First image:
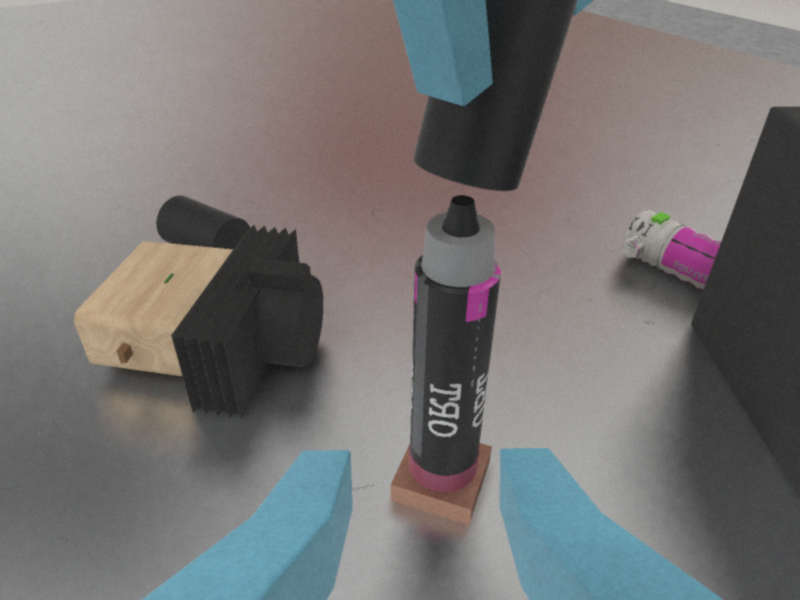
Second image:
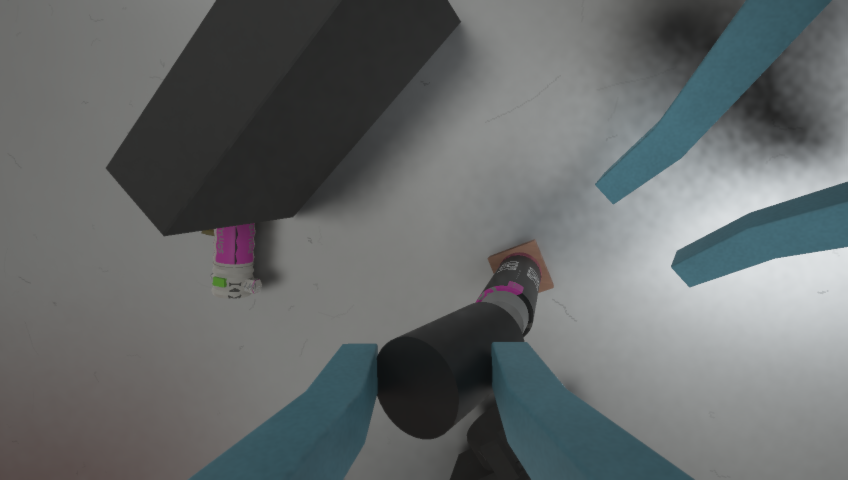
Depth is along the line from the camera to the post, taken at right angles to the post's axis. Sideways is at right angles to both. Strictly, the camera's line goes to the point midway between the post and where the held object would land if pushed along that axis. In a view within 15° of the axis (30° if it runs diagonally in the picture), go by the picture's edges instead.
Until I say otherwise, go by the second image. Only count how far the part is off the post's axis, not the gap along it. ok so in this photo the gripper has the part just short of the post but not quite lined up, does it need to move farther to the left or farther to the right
farther to the right
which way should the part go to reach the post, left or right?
right
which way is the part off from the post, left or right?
left
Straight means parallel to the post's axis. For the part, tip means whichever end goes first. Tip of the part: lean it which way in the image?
Left
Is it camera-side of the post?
No.
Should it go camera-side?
Yes.
